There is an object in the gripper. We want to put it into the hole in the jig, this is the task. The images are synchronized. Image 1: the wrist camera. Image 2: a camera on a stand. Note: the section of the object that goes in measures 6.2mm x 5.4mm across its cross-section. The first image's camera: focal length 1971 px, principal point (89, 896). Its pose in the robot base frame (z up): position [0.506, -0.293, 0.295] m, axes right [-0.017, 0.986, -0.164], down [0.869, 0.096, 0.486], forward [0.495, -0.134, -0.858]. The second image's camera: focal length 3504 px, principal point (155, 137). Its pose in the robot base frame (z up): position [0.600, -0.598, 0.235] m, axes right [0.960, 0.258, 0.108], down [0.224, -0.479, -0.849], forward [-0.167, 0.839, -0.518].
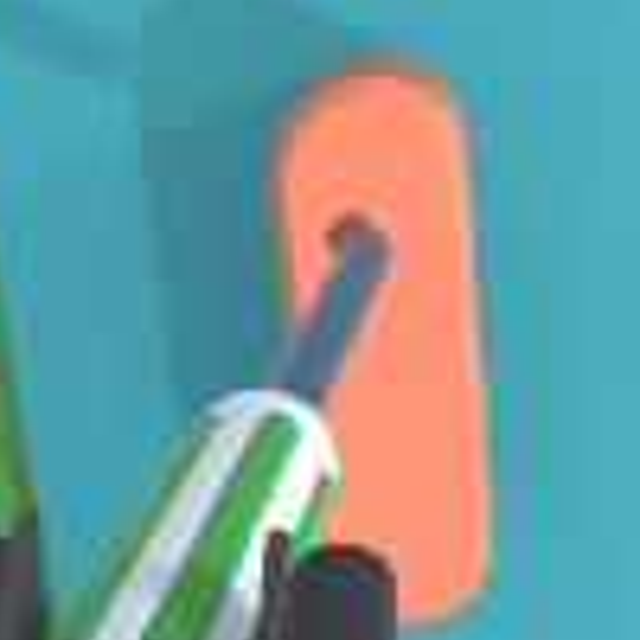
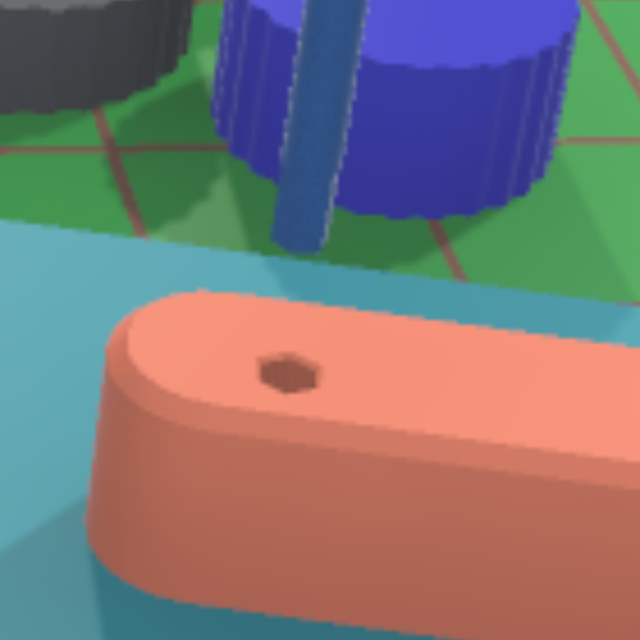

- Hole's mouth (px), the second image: (288, 372)
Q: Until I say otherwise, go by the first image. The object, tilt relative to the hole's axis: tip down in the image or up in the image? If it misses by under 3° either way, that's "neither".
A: neither
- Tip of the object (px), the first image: (368, 251)
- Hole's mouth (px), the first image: (348, 239)
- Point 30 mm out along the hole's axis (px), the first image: (335, 290)
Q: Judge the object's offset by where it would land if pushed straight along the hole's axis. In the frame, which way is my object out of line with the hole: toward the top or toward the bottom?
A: top
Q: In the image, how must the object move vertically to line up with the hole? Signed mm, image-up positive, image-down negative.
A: -1.4 mm
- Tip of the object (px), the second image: (299, 240)
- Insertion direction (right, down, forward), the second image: [-0.11, 0.85, 0.52]
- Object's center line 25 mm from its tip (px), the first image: (344, 298)
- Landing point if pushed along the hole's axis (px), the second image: (281, 353)
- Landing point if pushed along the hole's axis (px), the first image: (372, 228)
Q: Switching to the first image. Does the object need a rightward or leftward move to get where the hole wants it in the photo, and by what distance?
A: Leftward, 3.0 mm
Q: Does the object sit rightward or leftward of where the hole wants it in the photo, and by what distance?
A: Rightward, 3.0 mm
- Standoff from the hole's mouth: 14.2 mm
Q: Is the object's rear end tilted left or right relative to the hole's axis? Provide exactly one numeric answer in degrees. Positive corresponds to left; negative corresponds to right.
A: 4
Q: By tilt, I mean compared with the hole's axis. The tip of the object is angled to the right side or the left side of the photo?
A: It is angled to the right side.
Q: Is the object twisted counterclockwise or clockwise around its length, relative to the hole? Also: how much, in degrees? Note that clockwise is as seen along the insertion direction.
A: Unclear from this view: somewhere between 32° clockwise and 1° clockwise. I'd look again from closer, or from another side.
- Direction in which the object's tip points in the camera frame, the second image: [-0.10, 0.81, 0.57]
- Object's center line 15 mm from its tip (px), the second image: (317, 120)
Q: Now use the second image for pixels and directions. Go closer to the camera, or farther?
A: Closer.
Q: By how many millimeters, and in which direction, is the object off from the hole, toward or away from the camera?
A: 3.2 mm away from the camera
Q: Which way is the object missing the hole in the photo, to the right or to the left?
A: It's missing it to the left.
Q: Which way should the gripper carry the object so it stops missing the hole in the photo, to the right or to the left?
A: It should carry it to the right.
